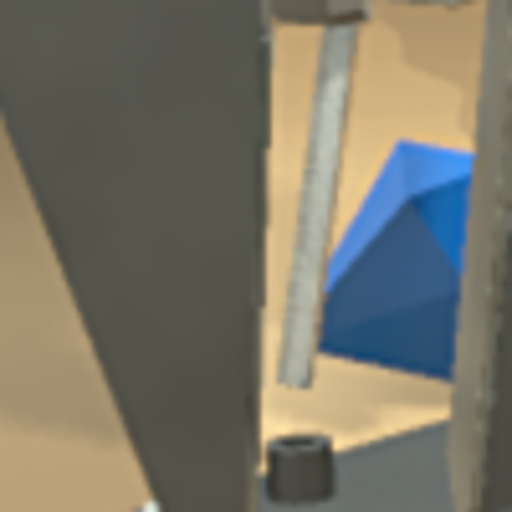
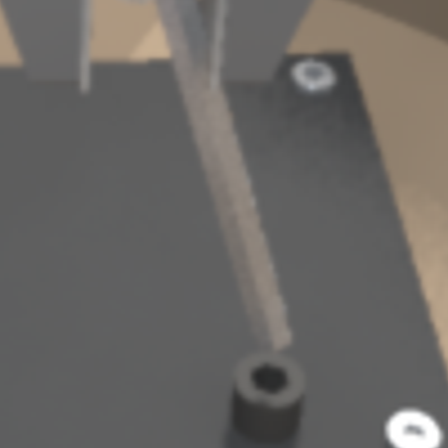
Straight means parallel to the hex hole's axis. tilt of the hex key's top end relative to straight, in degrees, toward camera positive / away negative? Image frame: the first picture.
-9°

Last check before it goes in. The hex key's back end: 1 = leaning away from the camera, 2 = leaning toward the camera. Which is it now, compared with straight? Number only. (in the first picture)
1

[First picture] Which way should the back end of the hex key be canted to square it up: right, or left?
It should be canted left.

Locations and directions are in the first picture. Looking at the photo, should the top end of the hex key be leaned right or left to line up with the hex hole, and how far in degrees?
Left, 12°
